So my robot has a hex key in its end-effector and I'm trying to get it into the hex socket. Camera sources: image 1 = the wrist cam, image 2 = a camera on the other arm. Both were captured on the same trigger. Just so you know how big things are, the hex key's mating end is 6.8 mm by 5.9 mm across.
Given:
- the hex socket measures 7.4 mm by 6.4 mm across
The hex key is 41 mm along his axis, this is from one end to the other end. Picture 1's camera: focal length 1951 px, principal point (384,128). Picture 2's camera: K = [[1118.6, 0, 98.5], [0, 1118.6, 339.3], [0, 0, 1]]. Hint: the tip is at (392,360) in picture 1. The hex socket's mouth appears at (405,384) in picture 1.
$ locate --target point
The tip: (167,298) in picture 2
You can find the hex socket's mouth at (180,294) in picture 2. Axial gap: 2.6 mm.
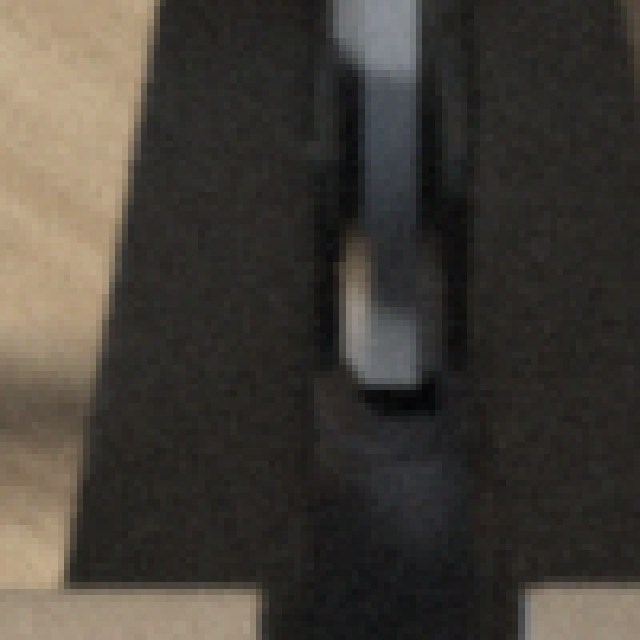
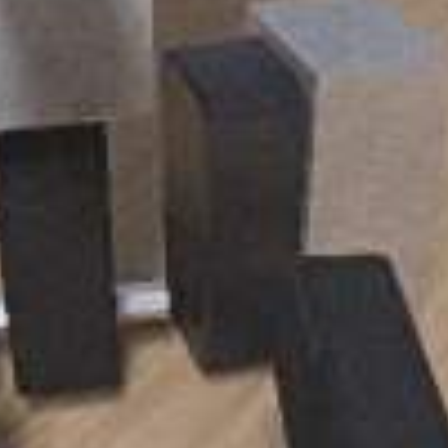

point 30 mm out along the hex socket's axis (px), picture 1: (348,57)
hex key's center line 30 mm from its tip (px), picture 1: (390,24)
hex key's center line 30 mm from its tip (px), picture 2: (3,315)
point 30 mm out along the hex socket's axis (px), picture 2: (19,322)
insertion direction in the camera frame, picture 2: [0.97, -0.18, 0.14]
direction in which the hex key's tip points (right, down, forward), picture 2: [0.99, -0.10, 0.05]
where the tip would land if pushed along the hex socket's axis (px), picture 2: (181,295)
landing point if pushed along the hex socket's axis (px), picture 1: (396,385)
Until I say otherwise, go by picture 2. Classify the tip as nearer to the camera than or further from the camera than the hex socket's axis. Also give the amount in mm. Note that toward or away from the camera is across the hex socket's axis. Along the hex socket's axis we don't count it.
nearer, 0.6 mm
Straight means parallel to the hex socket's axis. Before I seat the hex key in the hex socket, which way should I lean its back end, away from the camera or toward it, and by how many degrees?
Toward the camera, by 6 degrees.
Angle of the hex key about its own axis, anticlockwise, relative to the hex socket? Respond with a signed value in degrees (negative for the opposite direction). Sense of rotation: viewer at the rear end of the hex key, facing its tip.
0
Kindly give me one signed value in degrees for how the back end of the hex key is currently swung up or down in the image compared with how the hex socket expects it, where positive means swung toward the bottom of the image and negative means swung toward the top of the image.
-4°
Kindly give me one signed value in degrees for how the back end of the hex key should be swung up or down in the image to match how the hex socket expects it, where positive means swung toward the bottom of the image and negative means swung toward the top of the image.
+4°
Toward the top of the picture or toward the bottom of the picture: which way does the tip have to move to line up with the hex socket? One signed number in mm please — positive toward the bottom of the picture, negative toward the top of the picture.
-0.3
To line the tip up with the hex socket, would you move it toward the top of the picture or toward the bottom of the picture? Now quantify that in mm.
up, 0.3 mm
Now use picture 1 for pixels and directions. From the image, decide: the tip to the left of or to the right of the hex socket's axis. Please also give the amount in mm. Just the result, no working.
left, 0.7 mm
